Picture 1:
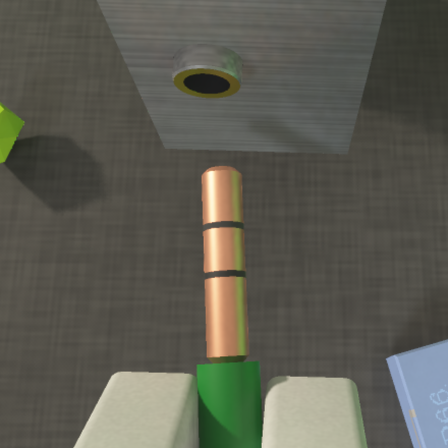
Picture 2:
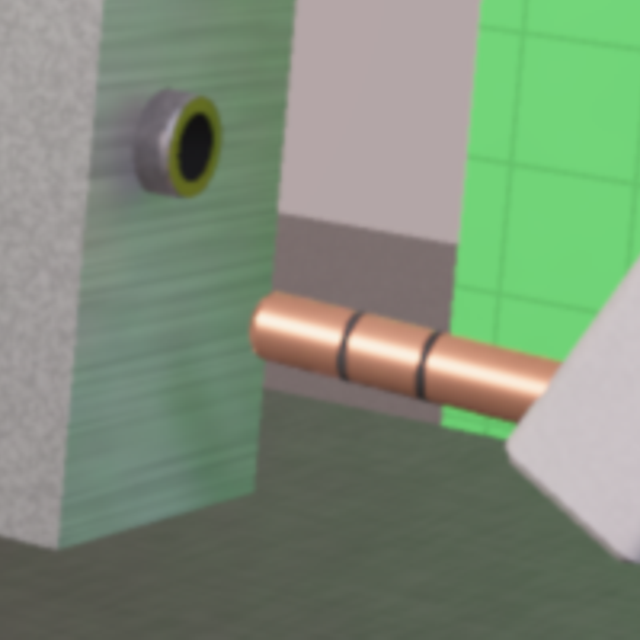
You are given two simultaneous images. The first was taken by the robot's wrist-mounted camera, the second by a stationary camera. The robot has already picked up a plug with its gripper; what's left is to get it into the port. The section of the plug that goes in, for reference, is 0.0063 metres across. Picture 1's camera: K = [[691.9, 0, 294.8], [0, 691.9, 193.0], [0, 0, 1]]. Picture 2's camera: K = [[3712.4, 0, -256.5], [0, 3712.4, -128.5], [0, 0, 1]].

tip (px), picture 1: (221, 169)
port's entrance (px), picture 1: (206, 83)
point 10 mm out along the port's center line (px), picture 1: (202, 149)
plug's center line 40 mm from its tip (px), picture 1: (230, 433)
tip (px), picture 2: (260, 323)
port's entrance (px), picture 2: (195, 147)
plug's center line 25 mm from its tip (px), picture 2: (519, 388)
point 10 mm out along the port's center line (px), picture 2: (290, 163)
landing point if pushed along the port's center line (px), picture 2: (188, 308)
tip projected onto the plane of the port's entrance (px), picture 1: (224, 125)
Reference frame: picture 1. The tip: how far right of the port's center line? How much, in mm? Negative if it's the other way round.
+3.0
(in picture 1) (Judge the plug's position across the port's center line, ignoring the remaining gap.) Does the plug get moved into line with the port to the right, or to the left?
left
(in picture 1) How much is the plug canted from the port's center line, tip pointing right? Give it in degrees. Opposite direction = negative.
-5
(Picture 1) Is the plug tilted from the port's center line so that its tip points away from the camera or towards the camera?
towards
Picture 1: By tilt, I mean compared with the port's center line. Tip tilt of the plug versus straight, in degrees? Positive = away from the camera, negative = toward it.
-3°
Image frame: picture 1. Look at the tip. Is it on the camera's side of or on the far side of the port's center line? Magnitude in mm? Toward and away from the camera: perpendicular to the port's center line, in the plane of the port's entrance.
far side, 14.9 mm
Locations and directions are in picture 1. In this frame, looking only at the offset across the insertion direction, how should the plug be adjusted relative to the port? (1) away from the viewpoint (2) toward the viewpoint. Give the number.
2
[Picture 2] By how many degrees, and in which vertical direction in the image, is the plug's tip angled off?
2° up
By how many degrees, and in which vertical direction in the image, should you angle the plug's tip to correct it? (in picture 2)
2° down
